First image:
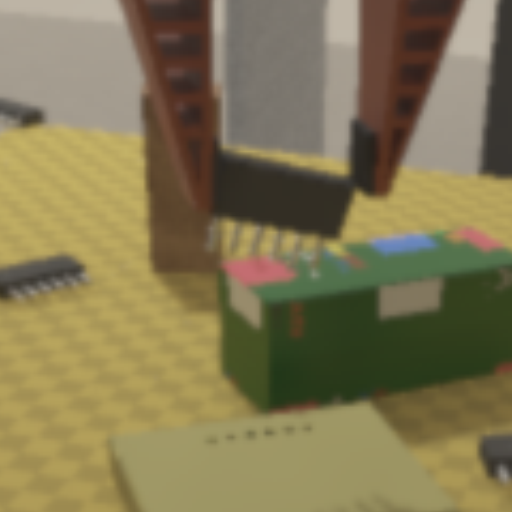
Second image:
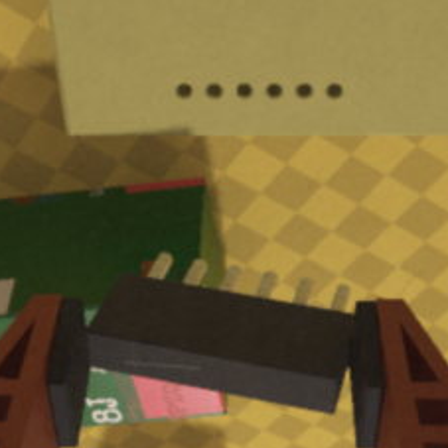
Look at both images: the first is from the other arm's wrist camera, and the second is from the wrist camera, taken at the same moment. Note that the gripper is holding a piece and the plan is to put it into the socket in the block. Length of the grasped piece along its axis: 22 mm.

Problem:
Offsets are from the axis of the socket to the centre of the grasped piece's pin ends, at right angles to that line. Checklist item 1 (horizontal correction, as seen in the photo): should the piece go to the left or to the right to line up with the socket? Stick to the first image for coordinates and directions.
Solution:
Left

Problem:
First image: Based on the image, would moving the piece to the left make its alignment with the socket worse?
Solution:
No

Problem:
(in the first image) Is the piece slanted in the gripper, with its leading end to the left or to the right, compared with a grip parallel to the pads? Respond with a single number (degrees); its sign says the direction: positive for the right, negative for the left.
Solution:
-14

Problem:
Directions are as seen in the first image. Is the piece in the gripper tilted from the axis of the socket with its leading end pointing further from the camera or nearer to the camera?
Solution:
Further

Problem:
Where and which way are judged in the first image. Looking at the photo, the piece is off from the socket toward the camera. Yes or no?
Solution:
No

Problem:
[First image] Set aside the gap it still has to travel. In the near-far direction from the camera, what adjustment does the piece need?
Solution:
Move it nearer the camera.

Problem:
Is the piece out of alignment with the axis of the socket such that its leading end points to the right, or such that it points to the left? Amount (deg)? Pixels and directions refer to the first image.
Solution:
Left, 16 degrees
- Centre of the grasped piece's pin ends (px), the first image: [262, 258]
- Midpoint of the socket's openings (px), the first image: [260, 433]
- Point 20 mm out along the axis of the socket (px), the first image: [260, 359]
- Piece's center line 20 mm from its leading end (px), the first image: [287, 175]
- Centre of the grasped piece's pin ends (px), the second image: [253, 274]
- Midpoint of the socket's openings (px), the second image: [259, 91]
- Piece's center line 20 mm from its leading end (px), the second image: [212, 364]
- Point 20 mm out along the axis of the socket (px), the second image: [259, 163]
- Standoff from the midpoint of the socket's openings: 44.3 mm
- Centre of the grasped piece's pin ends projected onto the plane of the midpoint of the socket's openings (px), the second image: [253, 94]
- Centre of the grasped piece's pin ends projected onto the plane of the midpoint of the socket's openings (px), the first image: [263, 431]

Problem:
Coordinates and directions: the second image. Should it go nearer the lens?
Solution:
Yes

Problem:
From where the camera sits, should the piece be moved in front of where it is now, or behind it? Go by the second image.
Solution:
in front
